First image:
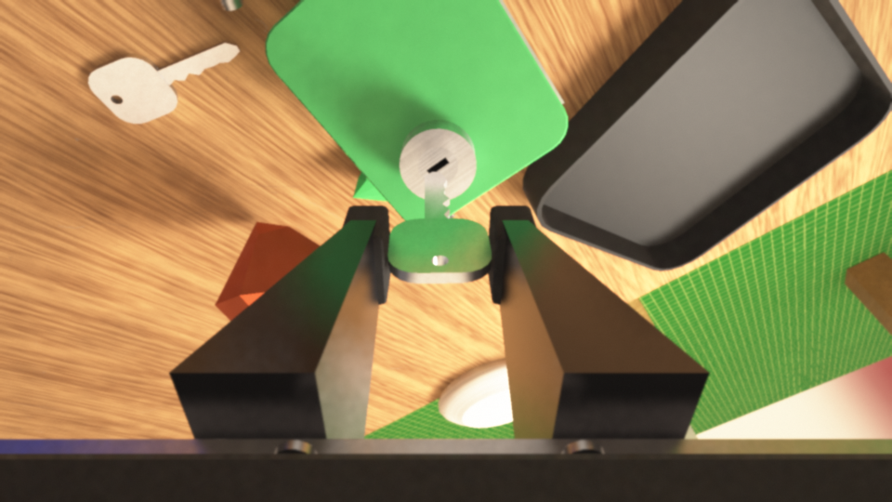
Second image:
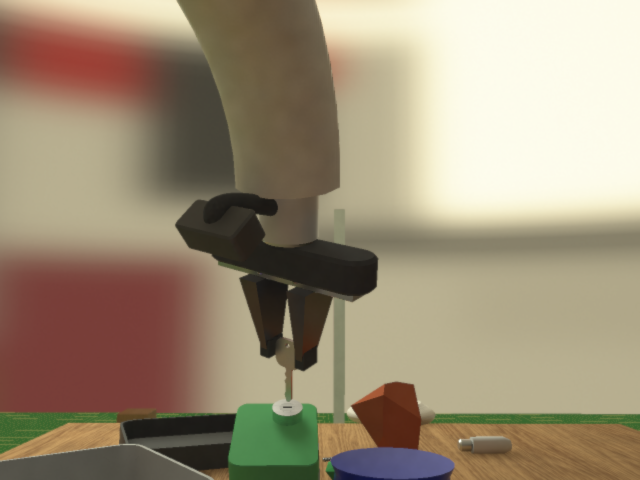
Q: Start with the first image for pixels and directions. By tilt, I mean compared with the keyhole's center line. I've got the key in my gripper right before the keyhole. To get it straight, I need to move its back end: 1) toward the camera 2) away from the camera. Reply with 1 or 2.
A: 1

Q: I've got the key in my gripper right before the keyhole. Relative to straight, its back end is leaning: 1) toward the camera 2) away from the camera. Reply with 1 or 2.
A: 2

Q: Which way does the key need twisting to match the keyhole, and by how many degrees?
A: Counterclockwise, 36°

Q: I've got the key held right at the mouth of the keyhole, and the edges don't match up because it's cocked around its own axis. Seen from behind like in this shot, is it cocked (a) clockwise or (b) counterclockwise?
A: a
